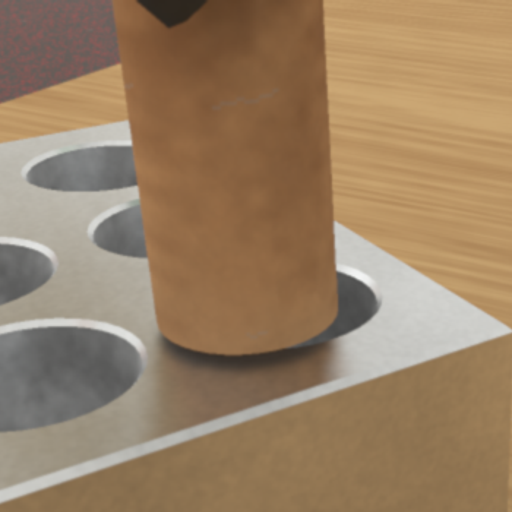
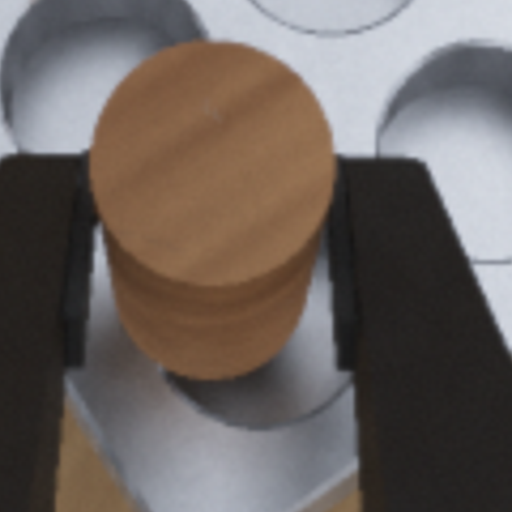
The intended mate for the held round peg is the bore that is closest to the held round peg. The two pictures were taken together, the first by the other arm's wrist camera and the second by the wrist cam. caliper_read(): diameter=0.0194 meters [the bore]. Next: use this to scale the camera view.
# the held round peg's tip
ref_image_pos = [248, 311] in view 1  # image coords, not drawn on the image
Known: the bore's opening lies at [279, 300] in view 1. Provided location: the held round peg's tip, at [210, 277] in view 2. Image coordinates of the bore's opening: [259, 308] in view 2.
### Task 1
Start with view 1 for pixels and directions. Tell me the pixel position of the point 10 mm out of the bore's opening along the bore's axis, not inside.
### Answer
[272, 205]
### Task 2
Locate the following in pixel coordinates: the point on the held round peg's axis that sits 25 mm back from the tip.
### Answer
[223, 47]
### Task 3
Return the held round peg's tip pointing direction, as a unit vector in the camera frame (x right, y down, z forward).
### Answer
[0.01, 0.87, 0.49]
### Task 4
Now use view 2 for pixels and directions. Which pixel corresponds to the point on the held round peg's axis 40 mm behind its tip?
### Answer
[212, 182]
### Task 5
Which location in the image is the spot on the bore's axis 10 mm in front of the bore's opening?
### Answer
[261, 289]
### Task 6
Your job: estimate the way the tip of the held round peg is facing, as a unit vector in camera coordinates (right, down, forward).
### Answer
[-0.02, 0.41, 0.91]
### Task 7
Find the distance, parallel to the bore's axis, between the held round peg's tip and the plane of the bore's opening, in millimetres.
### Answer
0.9 mm
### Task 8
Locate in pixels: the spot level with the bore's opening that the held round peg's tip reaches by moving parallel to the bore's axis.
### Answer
[210, 279]
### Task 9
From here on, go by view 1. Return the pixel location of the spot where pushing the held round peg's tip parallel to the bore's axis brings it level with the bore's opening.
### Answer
[248, 319]
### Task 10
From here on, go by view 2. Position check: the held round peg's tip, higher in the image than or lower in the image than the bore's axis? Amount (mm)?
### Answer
higher, 2.5 mm
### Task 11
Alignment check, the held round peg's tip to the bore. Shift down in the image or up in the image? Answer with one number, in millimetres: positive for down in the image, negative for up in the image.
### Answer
2.5
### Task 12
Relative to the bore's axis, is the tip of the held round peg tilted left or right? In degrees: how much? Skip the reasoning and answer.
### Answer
0 deg
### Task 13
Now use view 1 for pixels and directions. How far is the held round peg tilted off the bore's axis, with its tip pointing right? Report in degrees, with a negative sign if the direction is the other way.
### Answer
0
